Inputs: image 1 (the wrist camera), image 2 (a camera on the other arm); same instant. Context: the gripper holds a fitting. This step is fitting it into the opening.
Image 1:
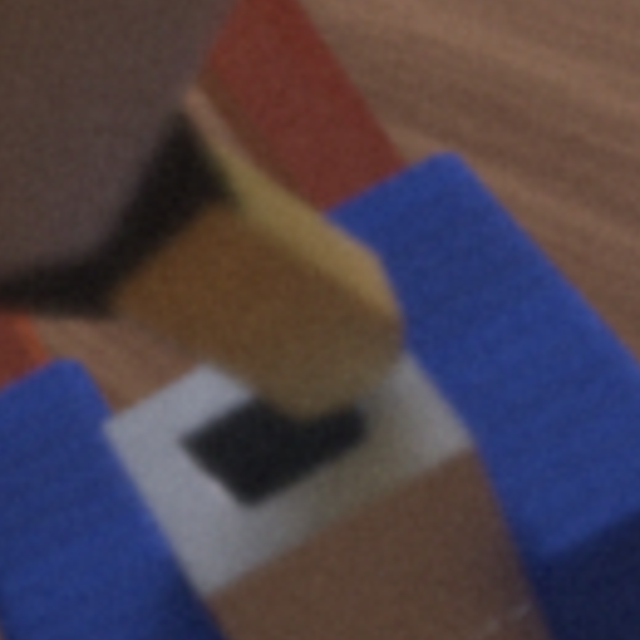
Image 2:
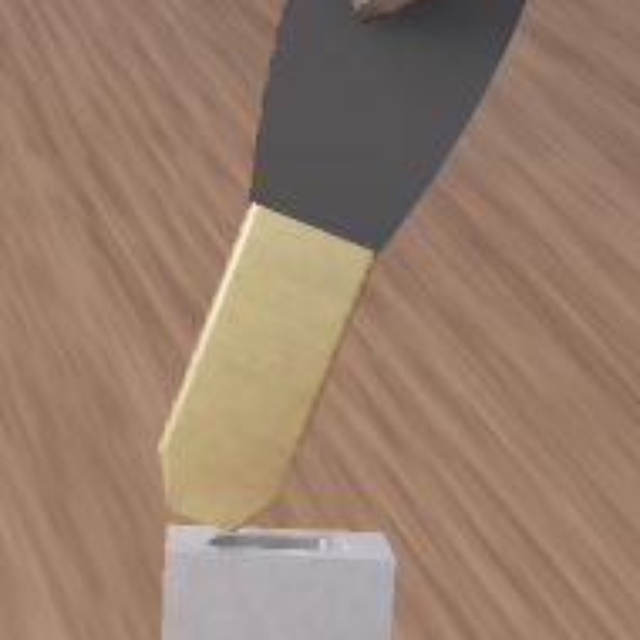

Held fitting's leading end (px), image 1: (364, 365)
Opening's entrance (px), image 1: (279, 433)
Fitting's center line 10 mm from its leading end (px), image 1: (229, 279)
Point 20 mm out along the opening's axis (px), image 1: (134, 148)
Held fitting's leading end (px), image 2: (200, 518)
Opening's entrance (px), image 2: (277, 541)
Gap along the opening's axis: 1.1 mm
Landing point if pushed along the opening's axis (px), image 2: (199, 538)
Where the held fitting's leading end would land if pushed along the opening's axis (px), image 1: (370, 379)
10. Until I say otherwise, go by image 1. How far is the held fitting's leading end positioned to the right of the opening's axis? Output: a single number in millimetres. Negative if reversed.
4.1
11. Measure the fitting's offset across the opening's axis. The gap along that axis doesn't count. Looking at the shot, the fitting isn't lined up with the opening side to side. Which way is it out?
Right
